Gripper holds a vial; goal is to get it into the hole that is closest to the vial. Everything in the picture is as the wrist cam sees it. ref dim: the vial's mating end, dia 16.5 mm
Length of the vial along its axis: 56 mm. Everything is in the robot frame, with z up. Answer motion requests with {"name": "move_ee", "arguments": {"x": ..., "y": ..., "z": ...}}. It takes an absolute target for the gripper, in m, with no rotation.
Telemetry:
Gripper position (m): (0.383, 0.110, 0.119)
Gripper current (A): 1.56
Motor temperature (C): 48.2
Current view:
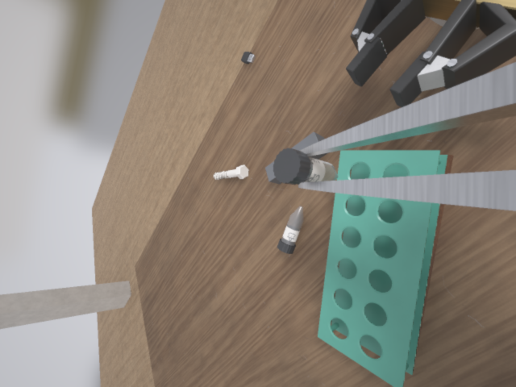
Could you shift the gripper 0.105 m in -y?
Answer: {"name": "move_ee", "arguments": {"x": 0.383, "y": 0.005, "z": 0.119}}
